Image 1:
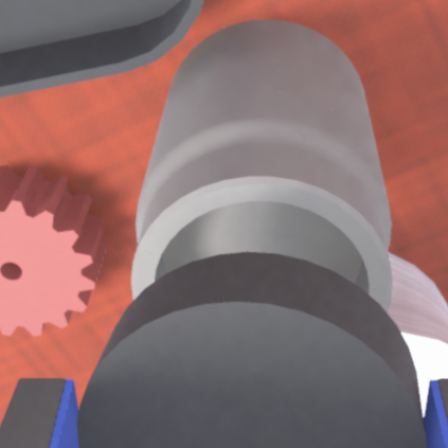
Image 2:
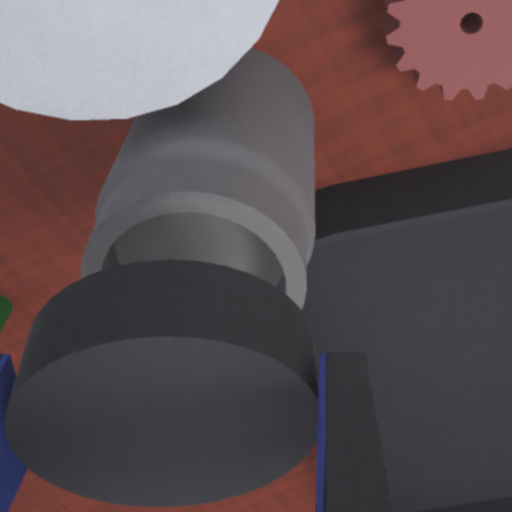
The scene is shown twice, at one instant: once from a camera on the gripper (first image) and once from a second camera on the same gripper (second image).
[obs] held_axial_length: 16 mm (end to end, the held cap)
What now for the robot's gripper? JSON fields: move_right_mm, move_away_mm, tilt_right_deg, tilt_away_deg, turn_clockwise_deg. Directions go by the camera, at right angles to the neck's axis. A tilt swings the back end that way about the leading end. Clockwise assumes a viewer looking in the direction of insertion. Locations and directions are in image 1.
{"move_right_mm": 0.0, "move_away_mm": -3.3, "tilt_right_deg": 4, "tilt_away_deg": 8, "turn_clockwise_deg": 0}
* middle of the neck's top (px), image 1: (261, 292)
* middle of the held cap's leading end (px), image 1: (258, 393)
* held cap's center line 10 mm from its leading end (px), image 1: (252, 433)
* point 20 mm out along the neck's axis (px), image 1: (259, 368)
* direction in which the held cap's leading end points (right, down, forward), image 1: [0.10, -0.34, 0.93]
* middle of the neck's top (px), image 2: (194, 288)
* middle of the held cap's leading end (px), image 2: (175, 354)
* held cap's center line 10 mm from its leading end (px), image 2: (171, 403)
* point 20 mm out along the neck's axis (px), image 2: (179, 358)
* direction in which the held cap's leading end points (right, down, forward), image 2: [-0.10, -0.62, 0.78]
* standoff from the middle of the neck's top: 22.4 mm
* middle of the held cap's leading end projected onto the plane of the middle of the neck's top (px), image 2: (192, 276)
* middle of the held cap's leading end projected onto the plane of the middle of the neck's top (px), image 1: (261, 307)
